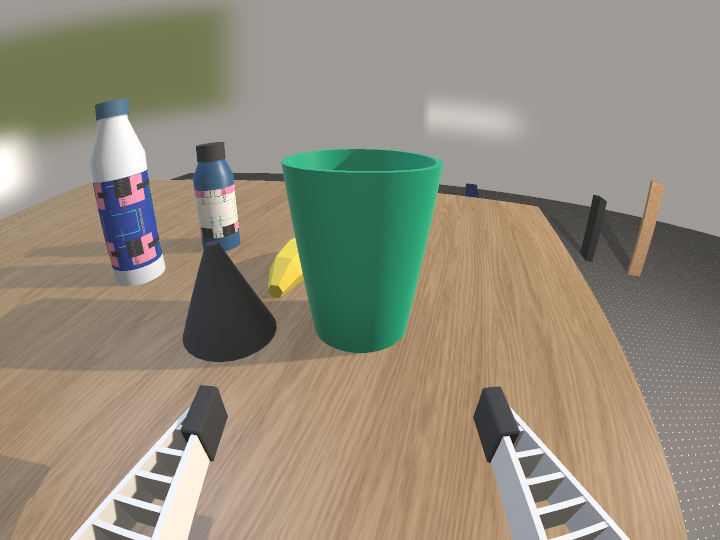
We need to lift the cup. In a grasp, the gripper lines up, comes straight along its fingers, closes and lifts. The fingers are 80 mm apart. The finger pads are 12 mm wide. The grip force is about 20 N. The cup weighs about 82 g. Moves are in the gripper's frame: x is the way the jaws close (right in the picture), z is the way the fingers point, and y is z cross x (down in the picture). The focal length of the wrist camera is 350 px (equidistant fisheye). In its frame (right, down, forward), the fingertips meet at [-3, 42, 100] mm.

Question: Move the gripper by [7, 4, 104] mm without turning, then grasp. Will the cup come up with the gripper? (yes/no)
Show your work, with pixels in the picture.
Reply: Open fingertips: [293, 266] and [435, 267]
Their height above the table: 46 mm
Way in: clear.
The fingers overlap it by 25 mm from their tips.
Width at the pads: 66 mm
Once gripped, the pads press on it about 20° from head-on.
Weight: about 82 g
Center of mass: [361, 253]
The pads can hold that.
Answer: yes

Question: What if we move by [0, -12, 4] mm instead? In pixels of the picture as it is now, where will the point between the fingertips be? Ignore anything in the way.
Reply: [349, 372]

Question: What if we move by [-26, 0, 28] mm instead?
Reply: [280, 348]

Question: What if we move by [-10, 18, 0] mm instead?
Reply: [319, 441]

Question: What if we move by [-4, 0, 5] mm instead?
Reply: [337, 395]

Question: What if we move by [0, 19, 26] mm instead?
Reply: [350, 391]

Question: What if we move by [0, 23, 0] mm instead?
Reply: [350, 449]

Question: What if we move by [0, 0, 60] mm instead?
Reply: [351, 303]

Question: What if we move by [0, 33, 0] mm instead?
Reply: [350, 464]
